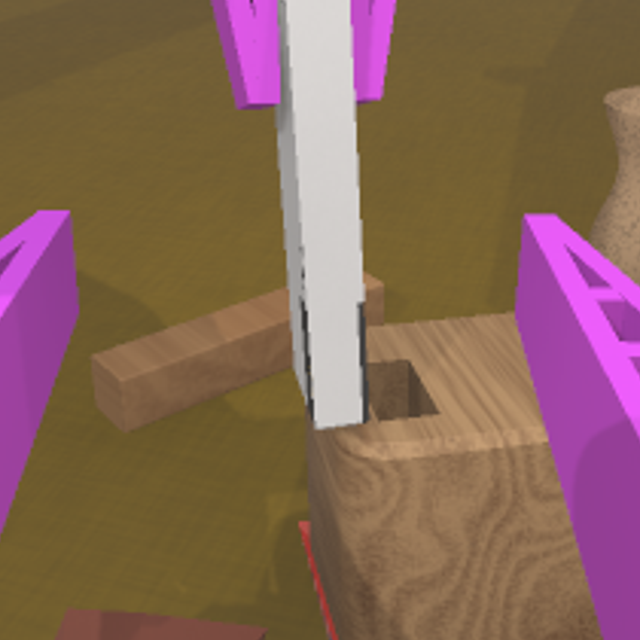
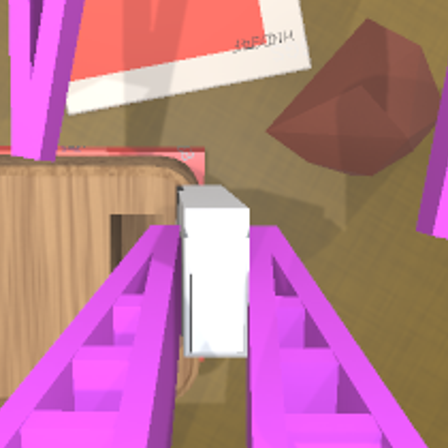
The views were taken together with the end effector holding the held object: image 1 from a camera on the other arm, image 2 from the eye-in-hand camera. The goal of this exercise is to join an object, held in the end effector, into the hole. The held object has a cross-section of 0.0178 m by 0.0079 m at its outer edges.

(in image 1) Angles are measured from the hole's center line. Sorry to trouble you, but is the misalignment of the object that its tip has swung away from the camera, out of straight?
Yes
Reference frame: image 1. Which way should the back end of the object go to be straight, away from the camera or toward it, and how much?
Away from the camera, 2 degrees.
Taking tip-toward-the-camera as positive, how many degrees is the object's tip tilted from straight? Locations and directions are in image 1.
-2 degrees
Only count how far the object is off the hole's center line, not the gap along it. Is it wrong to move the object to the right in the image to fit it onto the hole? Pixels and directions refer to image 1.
No
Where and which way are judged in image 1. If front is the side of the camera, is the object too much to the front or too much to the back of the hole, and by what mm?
Too much to the front, 8.4 mm.
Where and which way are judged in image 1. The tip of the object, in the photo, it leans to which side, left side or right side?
right
